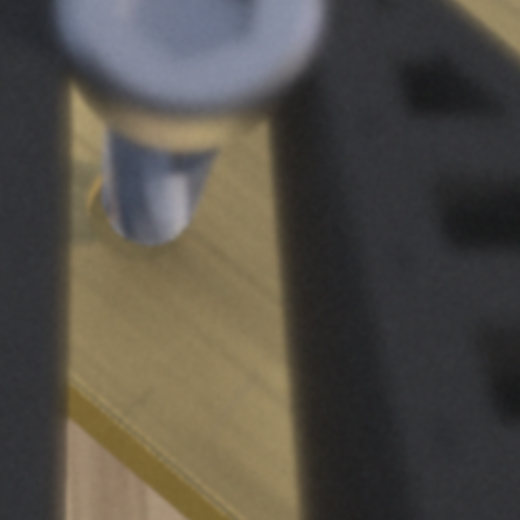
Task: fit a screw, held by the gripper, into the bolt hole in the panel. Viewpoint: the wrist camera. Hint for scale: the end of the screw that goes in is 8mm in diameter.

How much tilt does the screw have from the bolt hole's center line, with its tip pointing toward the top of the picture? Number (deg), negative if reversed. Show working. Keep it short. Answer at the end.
Tip at (149, 200)
50 mm back along its center line: (183, 24)
If it were straight, that would be at (181, 27)
The difference has a component of 3.3 px toward the top of the picture
At about 19.07 px/mm, that's 3.3 / 19.07 = 0.2 mm
Its upper end leans asin(0.2 / 50) = 0° that way
So: 0

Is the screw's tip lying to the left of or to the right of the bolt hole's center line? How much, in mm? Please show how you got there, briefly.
Tip at (149, 200), bolt hole at (140, 208)
Gap along the axis ≈ 3.3 mm
Pushed straight in, it lands at (147, 206)
Its miss has a component of 7.2 px to the right
Scale that way ≈ 11.42 px/mm
Offset = 7.2 / 11.42 = 0.6 mm
So: Right, 0.6 mm
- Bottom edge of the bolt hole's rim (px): (140, 261)
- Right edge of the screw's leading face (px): (193, 200)
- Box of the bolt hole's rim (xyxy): [87, 156, 193, 261]
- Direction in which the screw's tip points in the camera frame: [0.00, 0.23, 0.97]
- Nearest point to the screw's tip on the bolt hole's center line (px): (141, 201)
